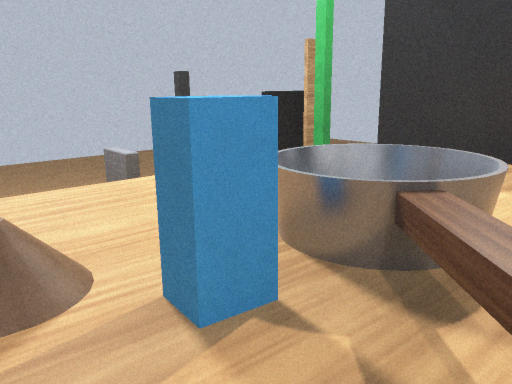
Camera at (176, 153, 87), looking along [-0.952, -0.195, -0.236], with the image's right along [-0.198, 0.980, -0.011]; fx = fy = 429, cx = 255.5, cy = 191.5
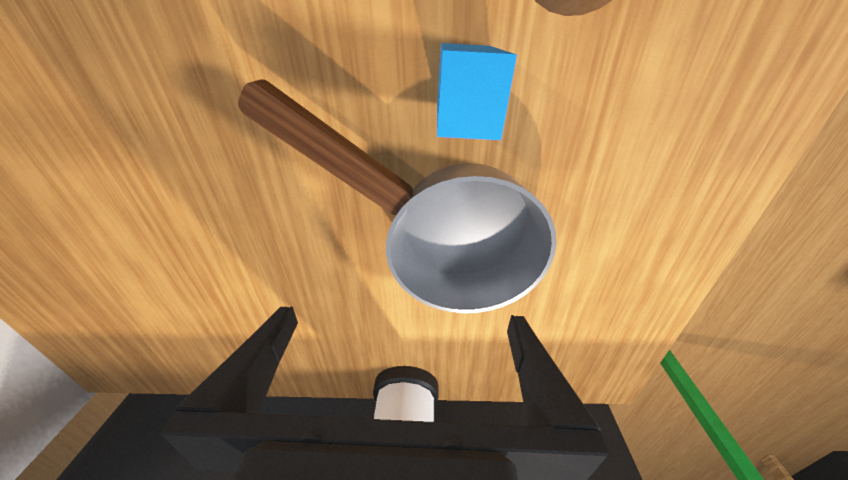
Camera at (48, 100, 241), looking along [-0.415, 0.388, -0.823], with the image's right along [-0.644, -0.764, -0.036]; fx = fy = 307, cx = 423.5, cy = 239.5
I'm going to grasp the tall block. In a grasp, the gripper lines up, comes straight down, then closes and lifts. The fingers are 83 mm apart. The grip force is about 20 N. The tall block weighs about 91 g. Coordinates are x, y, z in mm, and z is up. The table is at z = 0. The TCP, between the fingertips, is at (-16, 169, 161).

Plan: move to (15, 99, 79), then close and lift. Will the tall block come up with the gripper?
Yes
